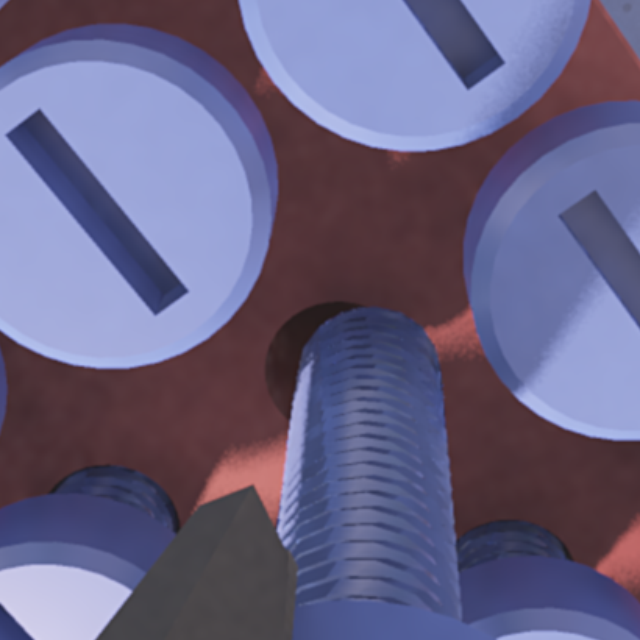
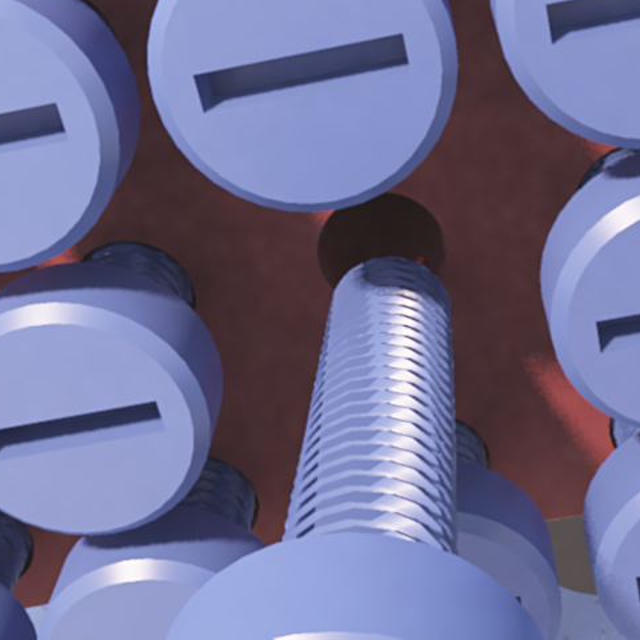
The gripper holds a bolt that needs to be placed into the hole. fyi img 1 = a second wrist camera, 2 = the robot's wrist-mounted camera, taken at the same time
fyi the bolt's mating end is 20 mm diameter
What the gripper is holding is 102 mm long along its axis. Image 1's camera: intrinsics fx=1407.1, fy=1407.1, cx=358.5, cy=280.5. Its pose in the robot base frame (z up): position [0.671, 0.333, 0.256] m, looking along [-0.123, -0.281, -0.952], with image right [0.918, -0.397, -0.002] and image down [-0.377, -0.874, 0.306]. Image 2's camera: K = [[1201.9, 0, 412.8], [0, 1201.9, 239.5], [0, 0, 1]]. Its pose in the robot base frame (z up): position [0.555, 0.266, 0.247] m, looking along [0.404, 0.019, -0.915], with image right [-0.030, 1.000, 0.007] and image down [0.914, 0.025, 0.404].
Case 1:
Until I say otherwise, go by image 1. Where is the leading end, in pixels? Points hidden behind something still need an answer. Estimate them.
(370, 370)

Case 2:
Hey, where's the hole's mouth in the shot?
(338, 371)

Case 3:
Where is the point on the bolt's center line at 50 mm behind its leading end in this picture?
(364, 562)

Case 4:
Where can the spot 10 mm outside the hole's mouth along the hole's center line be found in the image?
(337, 397)

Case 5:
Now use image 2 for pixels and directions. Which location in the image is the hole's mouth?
(381, 252)

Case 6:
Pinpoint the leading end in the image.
(391, 310)

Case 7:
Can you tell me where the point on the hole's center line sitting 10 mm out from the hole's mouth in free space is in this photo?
(380, 278)

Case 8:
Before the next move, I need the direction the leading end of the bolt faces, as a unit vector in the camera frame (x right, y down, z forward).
[0.02, -0.37, 0.93]

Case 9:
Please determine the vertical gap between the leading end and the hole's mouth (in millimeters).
9.8 mm

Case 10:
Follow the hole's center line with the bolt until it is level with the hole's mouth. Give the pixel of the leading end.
(391, 283)

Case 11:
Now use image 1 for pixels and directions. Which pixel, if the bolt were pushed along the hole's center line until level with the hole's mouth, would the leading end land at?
(370, 345)

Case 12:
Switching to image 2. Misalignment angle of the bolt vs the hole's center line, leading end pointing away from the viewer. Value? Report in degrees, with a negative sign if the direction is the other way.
2

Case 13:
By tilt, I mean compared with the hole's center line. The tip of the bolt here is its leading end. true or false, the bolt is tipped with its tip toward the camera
false

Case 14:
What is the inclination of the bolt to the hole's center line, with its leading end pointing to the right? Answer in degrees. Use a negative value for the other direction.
2

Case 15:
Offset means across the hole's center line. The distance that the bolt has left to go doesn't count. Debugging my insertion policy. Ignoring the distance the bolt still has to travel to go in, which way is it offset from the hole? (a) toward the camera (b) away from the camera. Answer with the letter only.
b

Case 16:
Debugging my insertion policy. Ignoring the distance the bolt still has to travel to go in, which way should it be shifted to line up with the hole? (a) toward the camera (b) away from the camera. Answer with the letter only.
a
